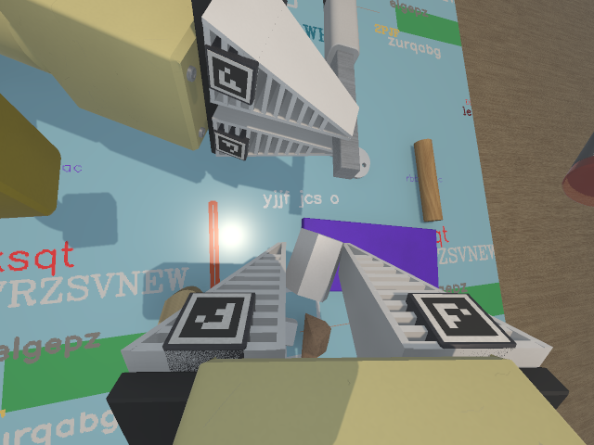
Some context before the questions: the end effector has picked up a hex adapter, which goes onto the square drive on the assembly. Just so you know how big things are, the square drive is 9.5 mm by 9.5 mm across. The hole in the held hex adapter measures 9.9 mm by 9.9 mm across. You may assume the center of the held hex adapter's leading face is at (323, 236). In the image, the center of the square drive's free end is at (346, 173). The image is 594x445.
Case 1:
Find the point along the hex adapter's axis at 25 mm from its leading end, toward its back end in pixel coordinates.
(305, 288)
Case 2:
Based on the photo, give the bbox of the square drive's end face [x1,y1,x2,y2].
[332, 167, 360, 179]
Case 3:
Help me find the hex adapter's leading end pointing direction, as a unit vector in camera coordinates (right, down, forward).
[0.34, -0.94, 0.05]
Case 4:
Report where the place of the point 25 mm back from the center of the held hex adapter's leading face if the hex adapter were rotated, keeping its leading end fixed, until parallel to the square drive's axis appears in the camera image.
(324, 292)
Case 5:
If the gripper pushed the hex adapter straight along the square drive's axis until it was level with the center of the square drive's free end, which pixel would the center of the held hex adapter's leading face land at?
(323, 180)
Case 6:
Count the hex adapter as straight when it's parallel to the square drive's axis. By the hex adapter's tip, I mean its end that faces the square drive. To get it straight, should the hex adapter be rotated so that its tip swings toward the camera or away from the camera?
Away from the camera
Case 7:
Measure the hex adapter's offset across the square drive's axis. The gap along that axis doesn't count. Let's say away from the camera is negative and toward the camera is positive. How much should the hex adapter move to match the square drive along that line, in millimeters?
+6.1 mm
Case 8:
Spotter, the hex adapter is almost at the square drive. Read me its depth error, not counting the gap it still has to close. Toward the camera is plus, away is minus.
-6.1 mm
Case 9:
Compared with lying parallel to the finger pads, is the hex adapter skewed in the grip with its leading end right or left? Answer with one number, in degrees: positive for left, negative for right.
-19
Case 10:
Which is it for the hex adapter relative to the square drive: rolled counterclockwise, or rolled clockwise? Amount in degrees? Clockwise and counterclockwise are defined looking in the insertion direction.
0°
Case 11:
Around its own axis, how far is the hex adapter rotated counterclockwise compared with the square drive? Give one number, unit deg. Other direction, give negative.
0
